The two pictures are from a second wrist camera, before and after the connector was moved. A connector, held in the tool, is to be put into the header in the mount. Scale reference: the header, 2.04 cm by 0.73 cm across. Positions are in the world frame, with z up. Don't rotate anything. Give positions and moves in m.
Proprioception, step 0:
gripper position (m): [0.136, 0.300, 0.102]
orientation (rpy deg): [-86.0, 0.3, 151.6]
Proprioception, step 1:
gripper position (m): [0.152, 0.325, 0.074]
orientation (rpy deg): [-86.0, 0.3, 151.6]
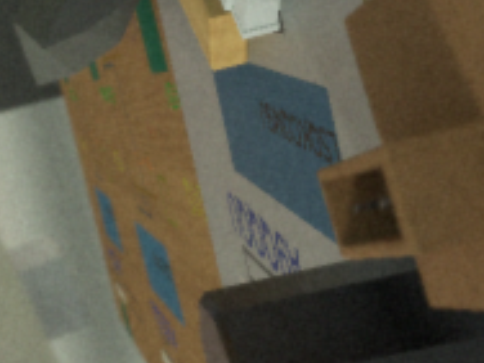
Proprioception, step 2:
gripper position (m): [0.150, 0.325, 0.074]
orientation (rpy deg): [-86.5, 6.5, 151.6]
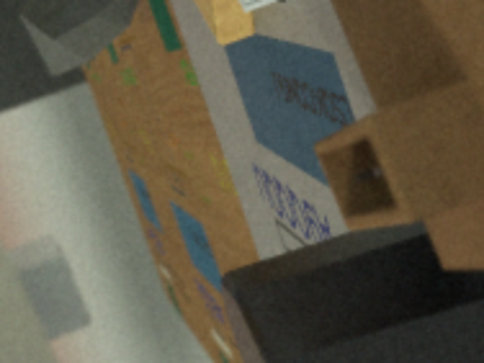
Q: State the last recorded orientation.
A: [-86.5, 6.5, 151.6]
